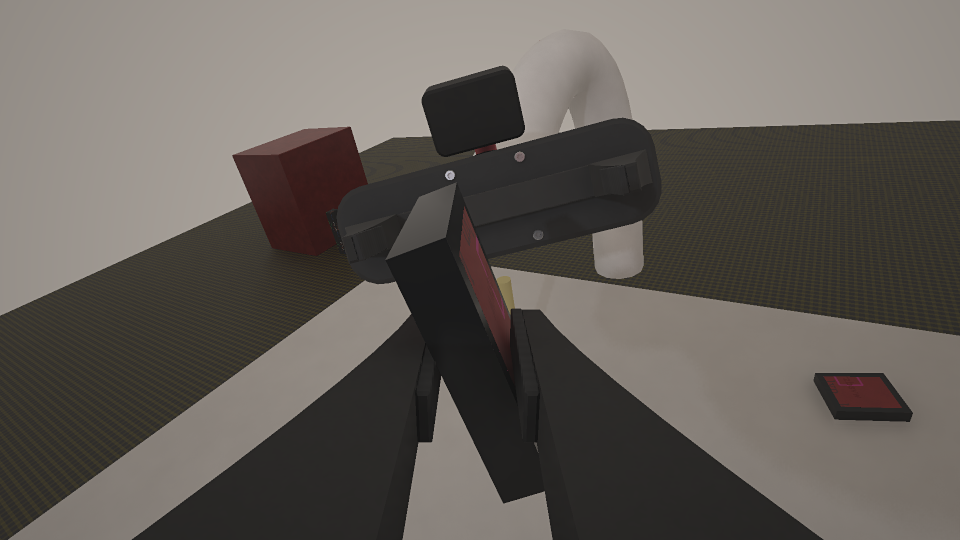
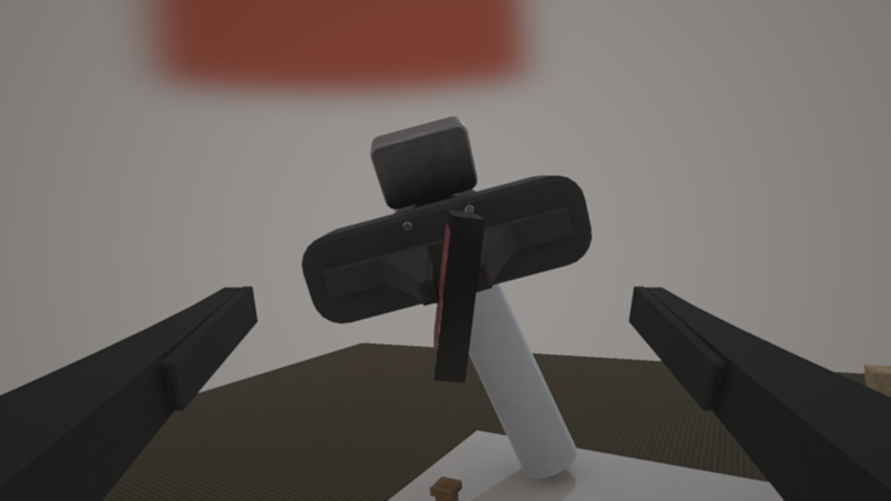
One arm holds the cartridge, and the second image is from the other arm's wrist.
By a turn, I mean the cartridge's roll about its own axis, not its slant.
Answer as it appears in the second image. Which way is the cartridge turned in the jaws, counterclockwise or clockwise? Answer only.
Clockwise

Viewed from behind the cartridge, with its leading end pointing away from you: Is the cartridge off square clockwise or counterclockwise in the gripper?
Counterclockwise

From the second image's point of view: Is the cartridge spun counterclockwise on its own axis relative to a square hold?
No

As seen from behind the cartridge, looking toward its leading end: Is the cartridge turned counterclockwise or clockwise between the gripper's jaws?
Counterclockwise
